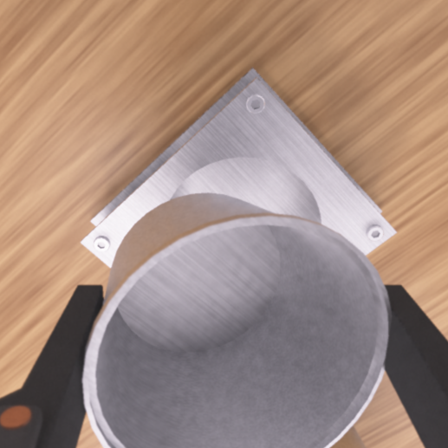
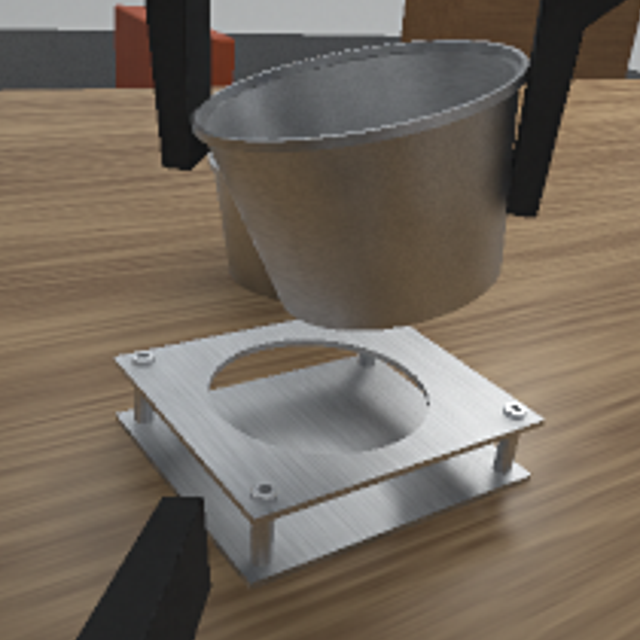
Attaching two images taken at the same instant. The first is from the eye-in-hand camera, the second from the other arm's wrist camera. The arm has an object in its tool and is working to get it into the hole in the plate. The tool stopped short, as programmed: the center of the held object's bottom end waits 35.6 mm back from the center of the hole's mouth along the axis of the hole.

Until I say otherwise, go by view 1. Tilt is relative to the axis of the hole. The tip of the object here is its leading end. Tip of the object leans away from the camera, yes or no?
Yes

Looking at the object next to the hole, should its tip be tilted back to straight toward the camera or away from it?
Its tip should be tilted back toward the camera.

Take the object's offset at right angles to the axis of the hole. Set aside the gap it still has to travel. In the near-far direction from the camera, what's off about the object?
It's too near the camera.

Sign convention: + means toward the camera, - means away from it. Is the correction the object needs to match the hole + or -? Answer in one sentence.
The correction is -.

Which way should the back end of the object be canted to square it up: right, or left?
It should be canted left.

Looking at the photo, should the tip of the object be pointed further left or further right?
It should be pointed further right.

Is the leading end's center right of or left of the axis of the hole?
Left

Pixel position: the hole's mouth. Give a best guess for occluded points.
(241, 232)

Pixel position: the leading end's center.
(199, 277)

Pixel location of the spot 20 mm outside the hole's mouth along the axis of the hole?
(245, 261)

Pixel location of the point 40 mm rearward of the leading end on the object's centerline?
(243, 360)

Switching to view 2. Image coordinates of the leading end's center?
(390, 274)

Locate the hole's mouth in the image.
(320, 390)

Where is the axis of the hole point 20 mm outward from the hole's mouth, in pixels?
(327, 319)

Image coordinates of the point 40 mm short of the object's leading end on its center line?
(360, 97)

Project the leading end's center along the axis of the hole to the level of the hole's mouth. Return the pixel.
(373, 407)

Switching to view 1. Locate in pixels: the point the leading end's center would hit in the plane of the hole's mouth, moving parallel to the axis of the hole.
(201, 222)

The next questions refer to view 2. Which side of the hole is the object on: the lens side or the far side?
the lens side

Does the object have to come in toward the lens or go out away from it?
out
